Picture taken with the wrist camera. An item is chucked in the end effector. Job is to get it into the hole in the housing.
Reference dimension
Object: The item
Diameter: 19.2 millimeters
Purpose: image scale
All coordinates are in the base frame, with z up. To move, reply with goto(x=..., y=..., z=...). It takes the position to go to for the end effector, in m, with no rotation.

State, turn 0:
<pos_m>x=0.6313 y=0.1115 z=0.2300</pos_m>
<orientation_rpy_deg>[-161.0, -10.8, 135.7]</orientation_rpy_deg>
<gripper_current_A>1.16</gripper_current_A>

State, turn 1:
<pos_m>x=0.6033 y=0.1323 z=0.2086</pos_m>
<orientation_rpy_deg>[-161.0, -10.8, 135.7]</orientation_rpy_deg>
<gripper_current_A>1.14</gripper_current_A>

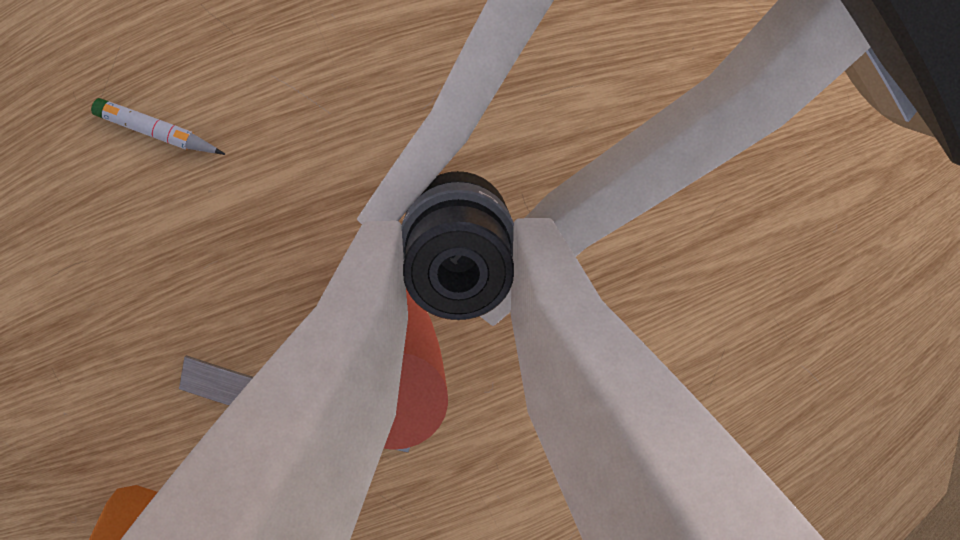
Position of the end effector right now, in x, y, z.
x=0.6033 y=0.1323 z=0.2086
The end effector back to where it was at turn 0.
goto(x=0.6313, y=0.1115, z=0.2300)
